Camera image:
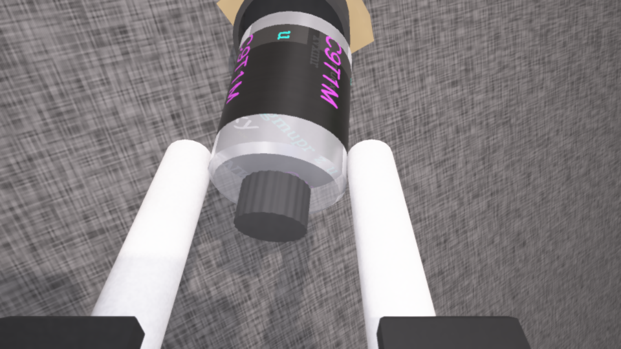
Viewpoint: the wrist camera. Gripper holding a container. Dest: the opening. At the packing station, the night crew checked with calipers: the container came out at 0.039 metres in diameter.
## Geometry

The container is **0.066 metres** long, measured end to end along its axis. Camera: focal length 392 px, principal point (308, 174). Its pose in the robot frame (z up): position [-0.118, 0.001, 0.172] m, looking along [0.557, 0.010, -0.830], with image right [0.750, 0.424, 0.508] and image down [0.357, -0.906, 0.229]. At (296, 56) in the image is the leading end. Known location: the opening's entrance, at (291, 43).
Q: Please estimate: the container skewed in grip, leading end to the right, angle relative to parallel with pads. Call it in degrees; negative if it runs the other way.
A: 5
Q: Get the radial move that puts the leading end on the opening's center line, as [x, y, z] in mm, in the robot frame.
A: [-1.6, -2.0, -2.2]
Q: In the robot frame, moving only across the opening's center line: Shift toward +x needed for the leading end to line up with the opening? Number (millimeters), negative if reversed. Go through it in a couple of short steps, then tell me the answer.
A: Move to the right ≈ -2.8 mm, along [0.87, 0.21, 0.45]
Move further from the camera ≈ 1.9 mm, along [0.43, -0.76, -0.49]
x: -2.8 × 0.87 + 1.9 × 0.43 = -1.6 mm
=> -1.6
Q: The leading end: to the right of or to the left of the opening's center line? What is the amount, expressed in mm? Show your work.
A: Leading end at (296, 56), opening at (291, 43)
Gap along the axis ≈ 14.4 mm
Pushed straight in, it lands at (299, 40)
Its miss has a component of 7.5 px to the right
Scale that way ≈ 2.65 px/mm
Offset = 7.5 / 2.65 = 2.8 mm
=> 2.8 mm right
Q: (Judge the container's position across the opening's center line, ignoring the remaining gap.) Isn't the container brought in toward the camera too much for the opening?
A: Yes
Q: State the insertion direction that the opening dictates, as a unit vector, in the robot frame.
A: [0.24, 0.62, -0.75]
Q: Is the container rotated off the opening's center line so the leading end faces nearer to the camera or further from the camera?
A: Nearer
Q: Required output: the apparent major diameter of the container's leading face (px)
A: 100
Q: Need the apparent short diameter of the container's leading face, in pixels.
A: 77
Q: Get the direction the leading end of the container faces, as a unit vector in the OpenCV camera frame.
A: [0.09, -0.85, 0.52]
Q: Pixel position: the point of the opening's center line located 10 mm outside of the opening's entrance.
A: (288, 54)
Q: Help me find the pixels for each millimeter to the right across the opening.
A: 2.6
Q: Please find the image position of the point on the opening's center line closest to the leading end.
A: (287, 59)
